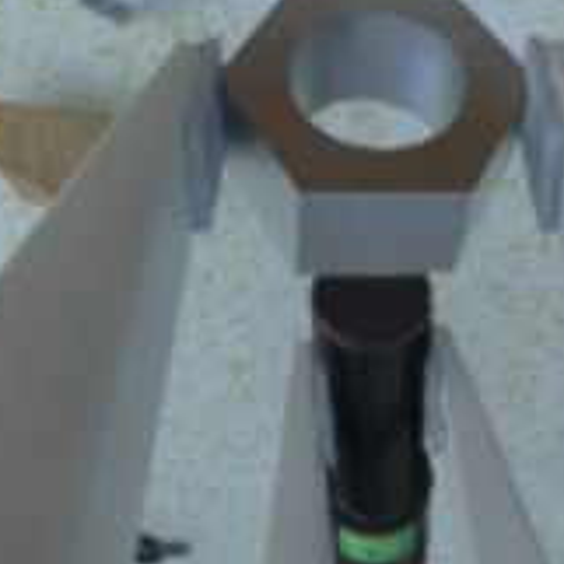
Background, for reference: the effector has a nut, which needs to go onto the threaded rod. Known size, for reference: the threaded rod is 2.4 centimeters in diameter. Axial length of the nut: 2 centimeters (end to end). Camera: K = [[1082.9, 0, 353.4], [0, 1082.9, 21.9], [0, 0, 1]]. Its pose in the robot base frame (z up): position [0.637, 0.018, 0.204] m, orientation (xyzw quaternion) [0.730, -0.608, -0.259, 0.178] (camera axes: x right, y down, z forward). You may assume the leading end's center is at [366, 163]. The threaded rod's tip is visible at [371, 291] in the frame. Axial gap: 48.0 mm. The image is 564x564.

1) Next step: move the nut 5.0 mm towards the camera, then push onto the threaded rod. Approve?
Not yet. That move goes the wrong way. Tilt the nut's tail end 5.1 degrees left, pivoting on its leading end. Shift the nut 5.0 mm away from the camera. Then push it straight on.
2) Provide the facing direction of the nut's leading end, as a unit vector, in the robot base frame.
[-0.98, -0.03, -0.18]
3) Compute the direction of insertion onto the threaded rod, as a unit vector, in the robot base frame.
[-0.97, -0.12, -0.20]
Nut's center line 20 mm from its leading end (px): [377, 78]
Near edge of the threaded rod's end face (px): [372, 345]
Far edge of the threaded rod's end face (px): [370, 241]
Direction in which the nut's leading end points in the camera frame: [-0.07, 0.68, 0.73]
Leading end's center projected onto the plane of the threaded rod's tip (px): [369, 316]
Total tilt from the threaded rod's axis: 5.1 degrees
